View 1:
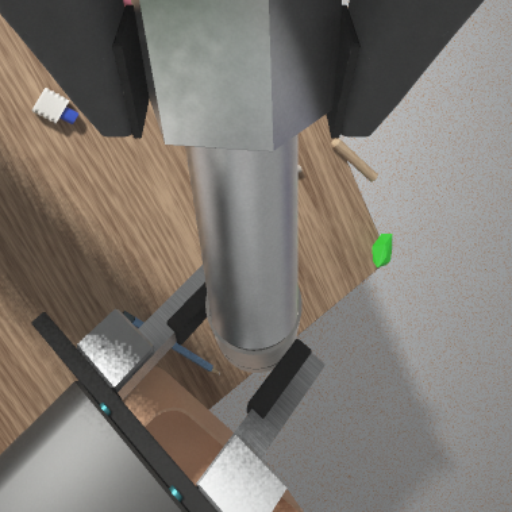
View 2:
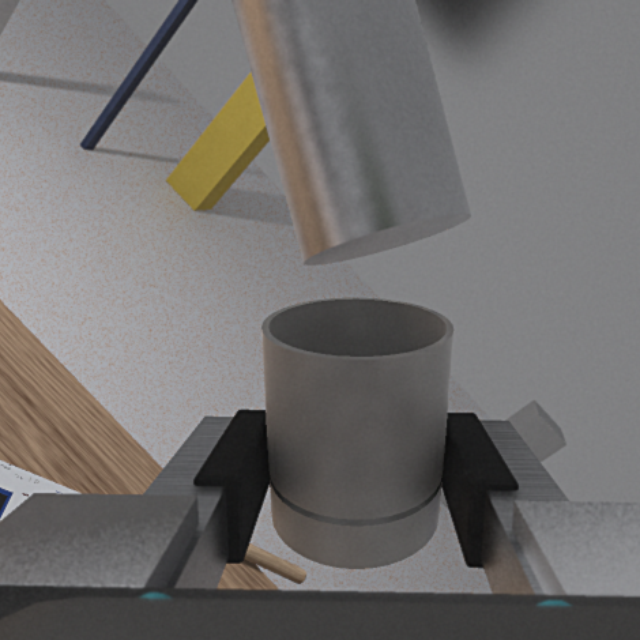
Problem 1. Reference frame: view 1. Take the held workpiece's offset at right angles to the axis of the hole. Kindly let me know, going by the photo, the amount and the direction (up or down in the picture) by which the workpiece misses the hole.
Down, 6.5 mm

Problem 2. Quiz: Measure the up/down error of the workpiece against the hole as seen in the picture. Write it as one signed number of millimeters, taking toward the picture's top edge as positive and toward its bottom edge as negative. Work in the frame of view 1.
-6.5 mm

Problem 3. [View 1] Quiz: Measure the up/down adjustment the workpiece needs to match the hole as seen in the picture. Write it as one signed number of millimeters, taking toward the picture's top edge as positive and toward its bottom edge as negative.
+6.5 mm

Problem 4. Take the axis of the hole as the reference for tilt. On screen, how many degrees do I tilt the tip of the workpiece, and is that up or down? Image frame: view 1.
24°, up
